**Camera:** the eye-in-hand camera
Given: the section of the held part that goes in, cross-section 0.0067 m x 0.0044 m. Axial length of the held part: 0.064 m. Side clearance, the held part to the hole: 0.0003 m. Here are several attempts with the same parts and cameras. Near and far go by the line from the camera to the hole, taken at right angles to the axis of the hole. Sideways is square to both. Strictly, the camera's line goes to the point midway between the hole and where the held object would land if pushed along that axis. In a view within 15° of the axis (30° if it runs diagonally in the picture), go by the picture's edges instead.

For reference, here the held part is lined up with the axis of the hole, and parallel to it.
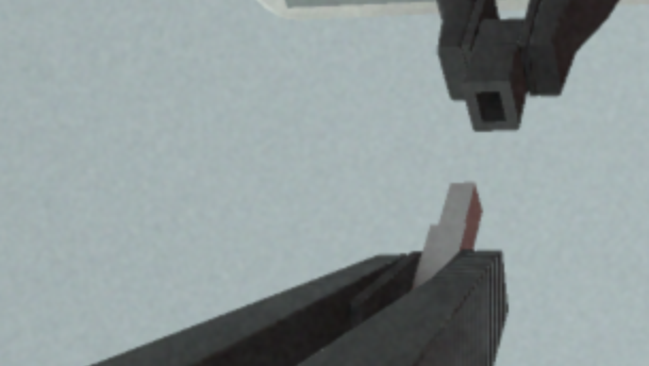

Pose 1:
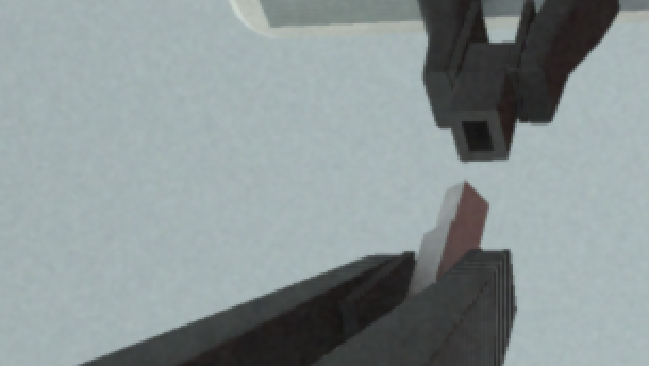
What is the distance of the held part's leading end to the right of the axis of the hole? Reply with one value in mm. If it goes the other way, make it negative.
+1.1

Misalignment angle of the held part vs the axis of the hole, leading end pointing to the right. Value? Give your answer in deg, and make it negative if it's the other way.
0.0

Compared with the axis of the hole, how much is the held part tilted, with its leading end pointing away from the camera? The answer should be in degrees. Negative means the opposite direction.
0.0

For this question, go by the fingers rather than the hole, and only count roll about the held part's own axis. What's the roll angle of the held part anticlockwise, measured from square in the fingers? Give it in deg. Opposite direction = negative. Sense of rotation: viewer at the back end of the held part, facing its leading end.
+28.5

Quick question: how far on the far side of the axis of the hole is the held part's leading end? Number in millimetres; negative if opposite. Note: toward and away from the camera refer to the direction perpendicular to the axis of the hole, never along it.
+0.6

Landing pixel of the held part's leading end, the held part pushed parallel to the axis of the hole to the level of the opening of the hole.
(483, 140)

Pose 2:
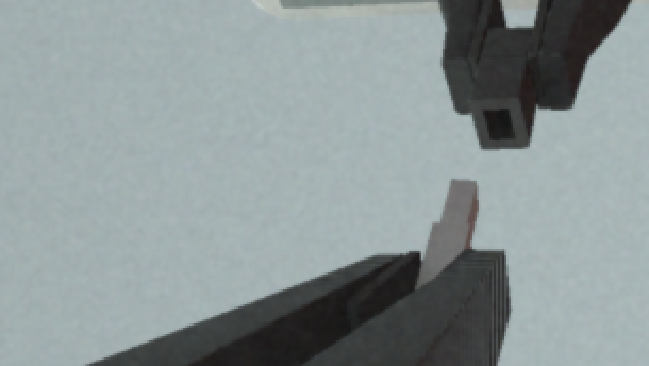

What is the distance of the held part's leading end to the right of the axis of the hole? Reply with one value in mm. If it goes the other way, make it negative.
-3.1

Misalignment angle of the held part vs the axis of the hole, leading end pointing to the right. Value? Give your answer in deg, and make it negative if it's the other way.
0.0

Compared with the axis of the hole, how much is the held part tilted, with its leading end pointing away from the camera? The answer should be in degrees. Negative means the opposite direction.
0.0

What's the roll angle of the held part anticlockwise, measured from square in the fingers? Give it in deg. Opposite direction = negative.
-9.3

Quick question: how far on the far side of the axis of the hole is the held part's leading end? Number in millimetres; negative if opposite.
+3.3

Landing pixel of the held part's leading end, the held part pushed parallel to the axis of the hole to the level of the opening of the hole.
(480, 133)

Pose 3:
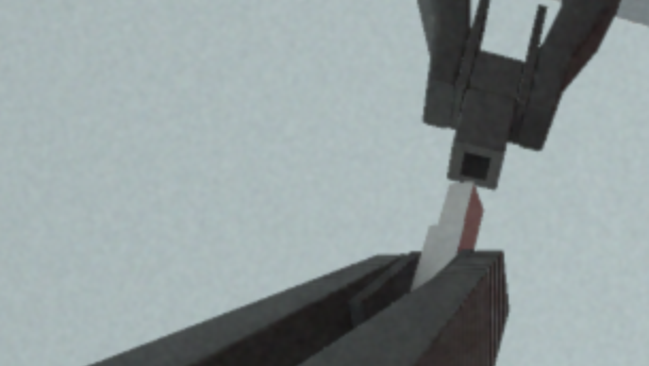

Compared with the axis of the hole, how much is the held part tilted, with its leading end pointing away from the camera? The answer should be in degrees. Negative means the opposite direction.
+11.8

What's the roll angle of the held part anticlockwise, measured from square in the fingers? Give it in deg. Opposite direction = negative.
+3.6

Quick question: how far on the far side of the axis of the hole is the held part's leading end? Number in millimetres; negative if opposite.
-4.4

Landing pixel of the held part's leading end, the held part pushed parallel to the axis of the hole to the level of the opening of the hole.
(477, 152)
